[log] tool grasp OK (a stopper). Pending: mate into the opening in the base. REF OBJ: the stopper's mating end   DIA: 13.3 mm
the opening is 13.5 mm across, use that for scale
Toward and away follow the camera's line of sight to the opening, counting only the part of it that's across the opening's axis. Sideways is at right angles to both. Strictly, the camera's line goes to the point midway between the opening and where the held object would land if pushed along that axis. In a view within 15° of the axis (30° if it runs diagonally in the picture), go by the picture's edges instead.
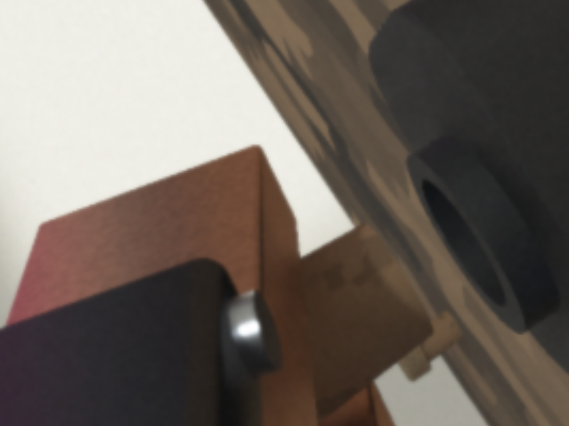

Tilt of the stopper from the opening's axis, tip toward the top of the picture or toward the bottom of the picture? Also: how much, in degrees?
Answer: Up, 0.8 degrees
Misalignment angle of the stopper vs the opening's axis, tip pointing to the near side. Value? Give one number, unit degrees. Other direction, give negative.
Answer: 0.7
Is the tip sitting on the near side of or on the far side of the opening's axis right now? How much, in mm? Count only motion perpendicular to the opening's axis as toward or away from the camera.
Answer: Near side, 1 mm
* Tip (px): (397, 277)
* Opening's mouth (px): (462, 242)
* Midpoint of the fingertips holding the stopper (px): (224, 334)
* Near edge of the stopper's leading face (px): (404, 273)
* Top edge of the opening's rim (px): (422, 180)
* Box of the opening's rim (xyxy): [421, 179, 506, 307]
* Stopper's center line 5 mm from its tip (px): (354, 306)
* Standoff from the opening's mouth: 7 mm
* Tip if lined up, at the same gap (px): (399, 282)
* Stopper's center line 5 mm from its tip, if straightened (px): (353, 305)
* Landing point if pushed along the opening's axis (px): (460, 236)
